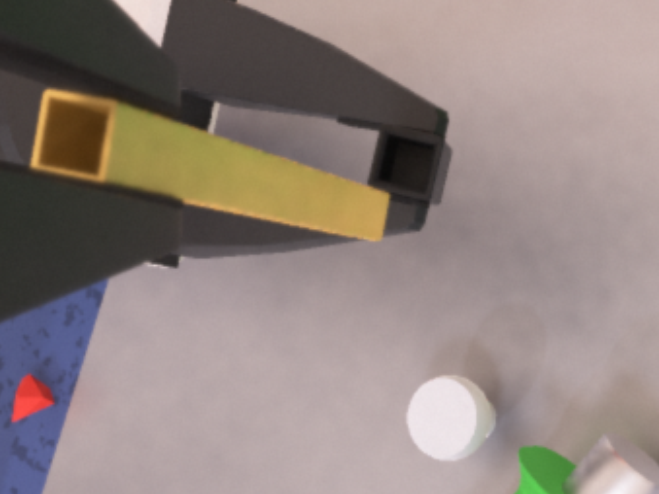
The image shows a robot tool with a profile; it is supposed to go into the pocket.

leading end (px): (362, 213)
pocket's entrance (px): (405, 161)
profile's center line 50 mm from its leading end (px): (248, 183)
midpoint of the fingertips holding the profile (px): (168, 159)

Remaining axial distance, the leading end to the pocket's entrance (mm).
Hard to tell when looking along the axis: roughly 0 to 27 mm. A side view would settle it.
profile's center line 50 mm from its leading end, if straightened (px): (313, 202)
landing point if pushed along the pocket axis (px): (377, 216)

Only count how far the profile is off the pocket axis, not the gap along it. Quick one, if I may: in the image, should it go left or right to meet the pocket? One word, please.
right

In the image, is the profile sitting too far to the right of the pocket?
No

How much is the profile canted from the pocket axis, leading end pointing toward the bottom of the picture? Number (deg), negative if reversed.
4

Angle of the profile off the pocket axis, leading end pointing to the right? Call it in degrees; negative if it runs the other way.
12

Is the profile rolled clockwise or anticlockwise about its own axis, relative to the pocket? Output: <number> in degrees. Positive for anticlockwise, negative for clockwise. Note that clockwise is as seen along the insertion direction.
3

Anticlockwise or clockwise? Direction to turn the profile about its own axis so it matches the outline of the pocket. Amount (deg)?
clockwise, 3 degrees

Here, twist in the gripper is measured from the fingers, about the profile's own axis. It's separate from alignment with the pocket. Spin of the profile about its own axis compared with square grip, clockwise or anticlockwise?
clockwise

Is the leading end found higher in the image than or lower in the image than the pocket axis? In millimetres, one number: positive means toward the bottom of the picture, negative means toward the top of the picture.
12

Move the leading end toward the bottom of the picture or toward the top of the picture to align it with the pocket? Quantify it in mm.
up, 12 mm
